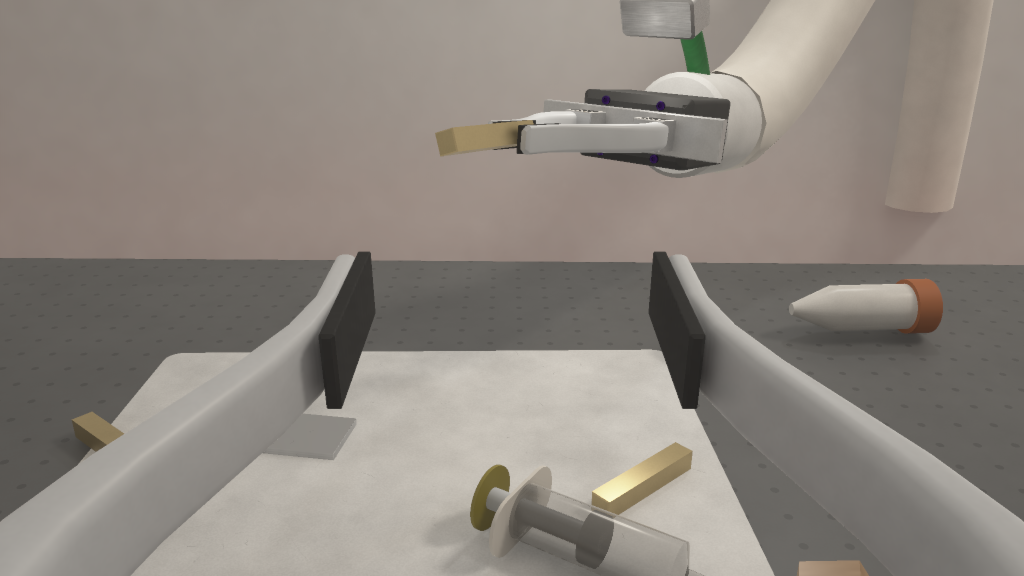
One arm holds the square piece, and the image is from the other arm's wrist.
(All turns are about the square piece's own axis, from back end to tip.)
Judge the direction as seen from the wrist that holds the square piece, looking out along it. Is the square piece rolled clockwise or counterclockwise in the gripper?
clockwise
